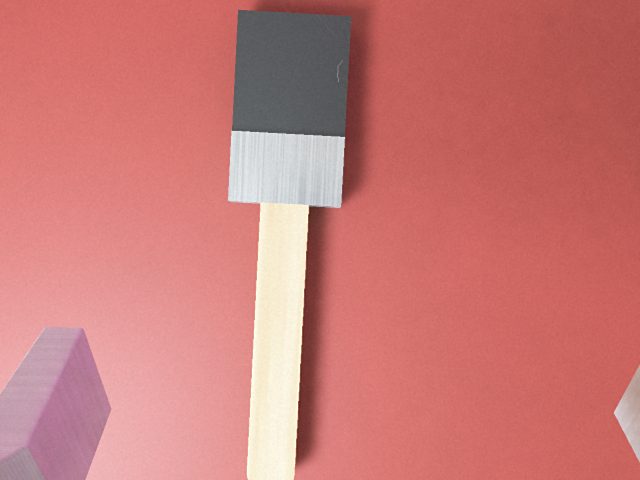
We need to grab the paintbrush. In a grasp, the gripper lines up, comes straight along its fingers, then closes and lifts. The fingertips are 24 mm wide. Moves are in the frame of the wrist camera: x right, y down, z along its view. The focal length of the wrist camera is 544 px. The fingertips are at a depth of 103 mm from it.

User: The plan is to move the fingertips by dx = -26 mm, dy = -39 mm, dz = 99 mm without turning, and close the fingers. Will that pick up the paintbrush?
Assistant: Yes.

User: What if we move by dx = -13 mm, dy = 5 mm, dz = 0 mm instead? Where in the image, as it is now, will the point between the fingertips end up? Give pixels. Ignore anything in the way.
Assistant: [297, 402]

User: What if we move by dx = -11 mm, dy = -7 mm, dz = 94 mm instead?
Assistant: [315, 290]

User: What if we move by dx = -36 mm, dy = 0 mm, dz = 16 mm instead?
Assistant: [194, 355]

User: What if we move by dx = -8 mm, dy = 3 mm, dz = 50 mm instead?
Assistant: [321, 341]

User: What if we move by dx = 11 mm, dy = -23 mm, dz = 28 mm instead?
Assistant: [404, 247]

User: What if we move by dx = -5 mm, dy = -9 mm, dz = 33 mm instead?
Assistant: [335, 306]
